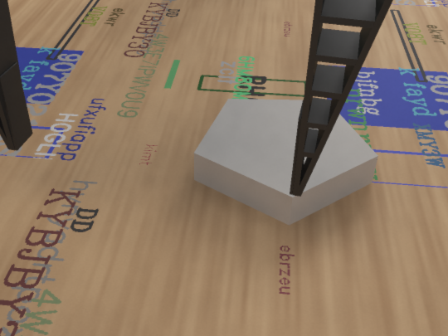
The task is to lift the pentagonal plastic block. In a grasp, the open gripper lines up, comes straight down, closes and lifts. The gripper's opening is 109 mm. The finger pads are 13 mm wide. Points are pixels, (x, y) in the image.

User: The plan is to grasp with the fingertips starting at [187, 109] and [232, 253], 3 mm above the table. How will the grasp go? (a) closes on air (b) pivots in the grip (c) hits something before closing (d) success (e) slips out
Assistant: e
